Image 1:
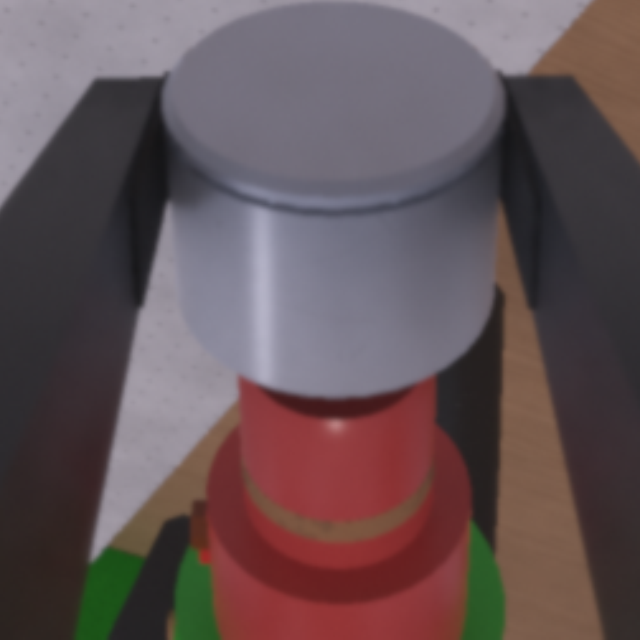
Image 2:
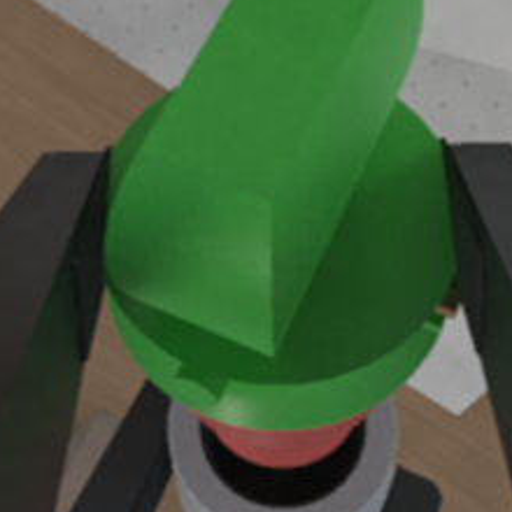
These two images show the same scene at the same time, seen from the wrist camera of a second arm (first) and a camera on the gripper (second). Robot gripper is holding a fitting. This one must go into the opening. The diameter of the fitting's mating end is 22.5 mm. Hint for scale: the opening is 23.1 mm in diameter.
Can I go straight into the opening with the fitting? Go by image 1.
Yes. It's lined up and straight, so slide it straight in.
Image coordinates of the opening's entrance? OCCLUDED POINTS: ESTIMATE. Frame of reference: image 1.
[334, 280]
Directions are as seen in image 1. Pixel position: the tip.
[336, 350]
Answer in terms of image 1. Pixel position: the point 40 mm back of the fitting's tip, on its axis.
[339, 592]
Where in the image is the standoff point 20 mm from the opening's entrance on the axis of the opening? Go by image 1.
[335, 415]
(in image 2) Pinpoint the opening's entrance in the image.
[282, 423]
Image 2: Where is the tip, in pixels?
[282, 394]
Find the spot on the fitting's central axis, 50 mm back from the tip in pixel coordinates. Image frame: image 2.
[277, 218]
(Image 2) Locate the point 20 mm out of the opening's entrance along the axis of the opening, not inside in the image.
[281, 368]
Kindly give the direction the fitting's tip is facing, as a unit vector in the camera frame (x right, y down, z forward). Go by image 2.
[0.04, 0.63, 0.78]
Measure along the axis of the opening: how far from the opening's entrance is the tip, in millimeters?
10.4 mm
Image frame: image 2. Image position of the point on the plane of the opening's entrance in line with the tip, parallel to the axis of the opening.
[282, 421]
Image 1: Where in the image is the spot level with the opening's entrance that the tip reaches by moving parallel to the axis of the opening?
[335, 278]
